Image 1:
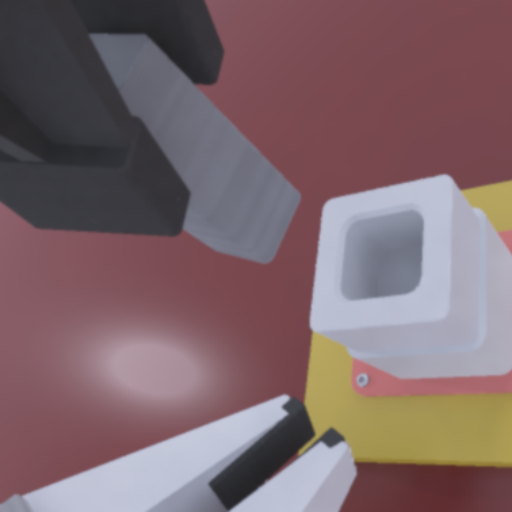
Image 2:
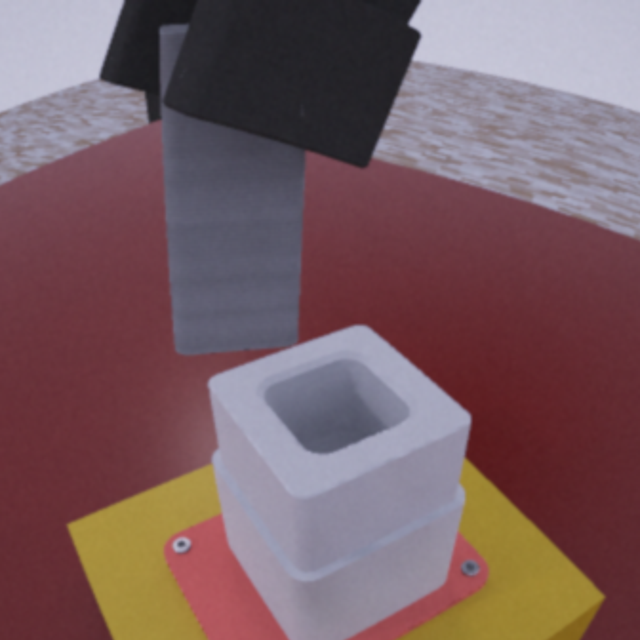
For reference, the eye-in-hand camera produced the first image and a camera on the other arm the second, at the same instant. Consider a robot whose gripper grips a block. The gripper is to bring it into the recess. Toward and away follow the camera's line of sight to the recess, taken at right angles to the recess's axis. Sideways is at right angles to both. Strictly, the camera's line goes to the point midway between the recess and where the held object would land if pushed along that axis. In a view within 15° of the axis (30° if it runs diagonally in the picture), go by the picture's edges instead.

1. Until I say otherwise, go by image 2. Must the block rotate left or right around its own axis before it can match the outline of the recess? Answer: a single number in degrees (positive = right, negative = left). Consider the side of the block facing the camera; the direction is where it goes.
18
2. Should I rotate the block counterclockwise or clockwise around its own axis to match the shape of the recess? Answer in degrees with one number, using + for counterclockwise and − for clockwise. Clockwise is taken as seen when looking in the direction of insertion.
18
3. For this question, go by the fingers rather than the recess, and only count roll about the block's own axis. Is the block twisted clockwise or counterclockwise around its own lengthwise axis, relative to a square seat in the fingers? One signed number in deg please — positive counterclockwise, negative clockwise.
-18
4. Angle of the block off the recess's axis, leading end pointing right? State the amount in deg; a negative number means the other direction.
-4
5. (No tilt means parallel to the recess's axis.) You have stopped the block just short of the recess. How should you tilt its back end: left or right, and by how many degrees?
Left, 4°
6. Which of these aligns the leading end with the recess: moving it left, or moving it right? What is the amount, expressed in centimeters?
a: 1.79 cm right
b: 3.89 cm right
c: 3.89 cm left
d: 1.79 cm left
a
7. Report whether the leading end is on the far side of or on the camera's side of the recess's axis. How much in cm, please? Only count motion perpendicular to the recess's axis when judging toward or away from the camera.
camera's side, 0.86 cm
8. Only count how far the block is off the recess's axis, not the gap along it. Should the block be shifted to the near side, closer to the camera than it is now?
No
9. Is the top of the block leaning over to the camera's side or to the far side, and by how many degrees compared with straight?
To the far side, 4 degrees.
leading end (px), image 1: (256, 221)
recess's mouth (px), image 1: (379, 253)
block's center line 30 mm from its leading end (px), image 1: (163, 145)
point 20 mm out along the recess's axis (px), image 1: (338, 218)
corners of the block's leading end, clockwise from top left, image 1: (244, 182), (304, 192), (270, 265), (210, 249)
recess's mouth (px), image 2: (335, 397)
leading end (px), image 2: (231, 321)
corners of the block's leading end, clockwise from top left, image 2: (171, 300), (279, 291), (300, 346), (175, 357)
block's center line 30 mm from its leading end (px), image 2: (229, 142)
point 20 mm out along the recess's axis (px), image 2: (335, 312)
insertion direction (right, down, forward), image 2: [0.01, 0.71, 0.71]
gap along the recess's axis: 2.49 cm
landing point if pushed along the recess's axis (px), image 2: (245, 432)
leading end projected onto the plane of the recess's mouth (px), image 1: (316, 261)
